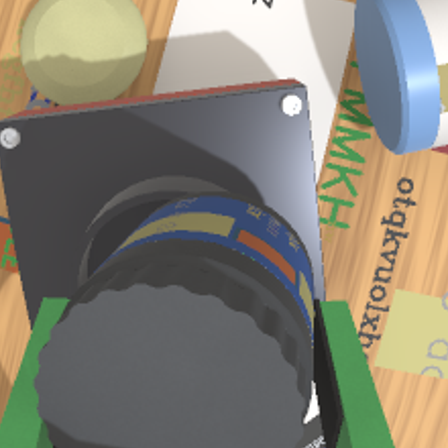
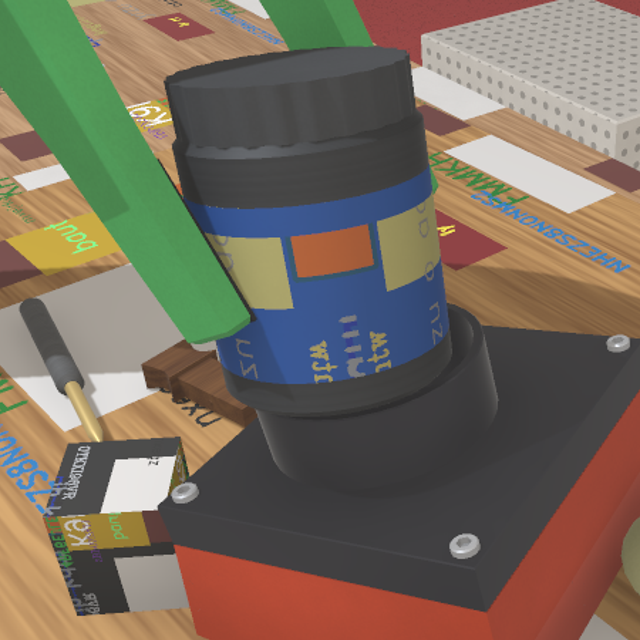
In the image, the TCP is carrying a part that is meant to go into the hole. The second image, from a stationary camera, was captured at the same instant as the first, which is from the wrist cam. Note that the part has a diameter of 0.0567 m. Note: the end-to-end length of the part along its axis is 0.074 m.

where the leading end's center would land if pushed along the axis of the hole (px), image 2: (345, 383)
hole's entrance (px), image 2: (366, 354)
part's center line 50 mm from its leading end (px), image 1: (187, 357)
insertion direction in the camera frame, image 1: [0.01, -0.10, 1.00]
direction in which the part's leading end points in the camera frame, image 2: [0.08, 0.89, 0.44]
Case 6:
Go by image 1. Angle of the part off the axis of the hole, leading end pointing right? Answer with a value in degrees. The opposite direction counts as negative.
8
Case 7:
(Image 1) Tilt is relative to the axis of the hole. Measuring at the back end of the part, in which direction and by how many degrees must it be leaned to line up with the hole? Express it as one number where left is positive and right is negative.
-8°
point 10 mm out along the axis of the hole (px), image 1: (170, 304)
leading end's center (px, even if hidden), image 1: (217, 282)
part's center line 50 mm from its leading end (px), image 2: (307, 173)
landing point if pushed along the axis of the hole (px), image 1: (217, 278)
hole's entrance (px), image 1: (172, 291)
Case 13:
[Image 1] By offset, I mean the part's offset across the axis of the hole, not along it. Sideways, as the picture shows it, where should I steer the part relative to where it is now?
Further left
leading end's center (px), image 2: (341, 370)
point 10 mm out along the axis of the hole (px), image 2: (356, 321)
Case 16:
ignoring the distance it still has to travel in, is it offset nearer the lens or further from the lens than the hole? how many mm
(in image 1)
nearer the lens, 5.7 mm
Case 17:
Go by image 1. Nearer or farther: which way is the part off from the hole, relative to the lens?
Nearer
